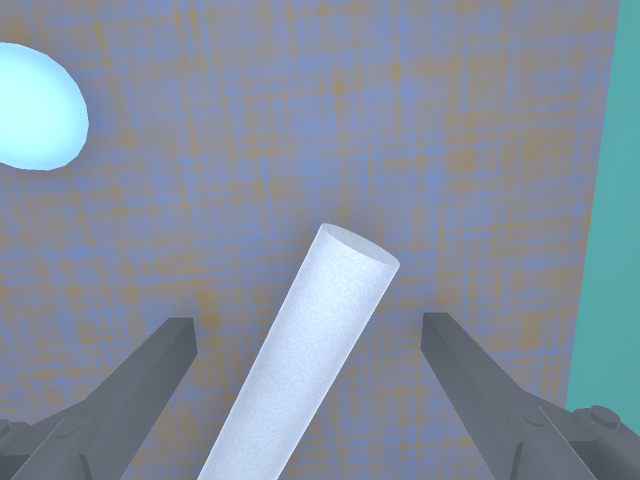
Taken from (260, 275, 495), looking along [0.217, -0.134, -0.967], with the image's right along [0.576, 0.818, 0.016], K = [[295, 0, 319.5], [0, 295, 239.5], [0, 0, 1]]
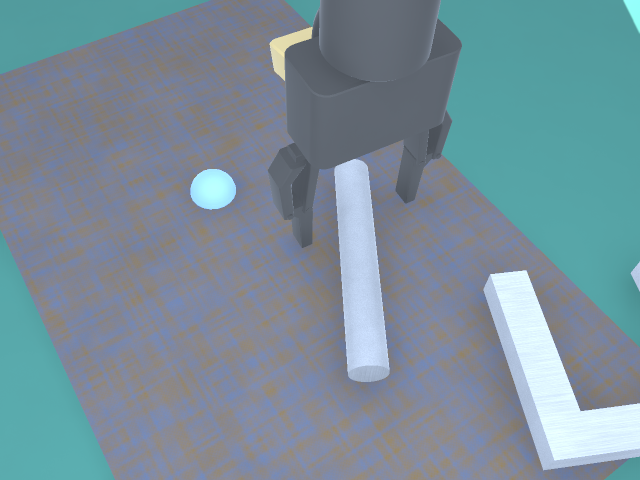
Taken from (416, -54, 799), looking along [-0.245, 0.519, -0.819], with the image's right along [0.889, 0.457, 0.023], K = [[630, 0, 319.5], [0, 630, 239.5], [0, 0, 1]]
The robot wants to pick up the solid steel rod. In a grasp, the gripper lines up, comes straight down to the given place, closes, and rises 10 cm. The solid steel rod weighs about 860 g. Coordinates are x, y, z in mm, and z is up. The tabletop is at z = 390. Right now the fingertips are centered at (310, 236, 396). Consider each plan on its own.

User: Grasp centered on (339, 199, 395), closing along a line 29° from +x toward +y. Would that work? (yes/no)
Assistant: yes

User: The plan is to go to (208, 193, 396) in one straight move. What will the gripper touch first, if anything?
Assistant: The solid steel rod

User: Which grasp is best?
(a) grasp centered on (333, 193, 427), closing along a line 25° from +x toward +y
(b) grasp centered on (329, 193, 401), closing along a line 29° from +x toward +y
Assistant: (b)
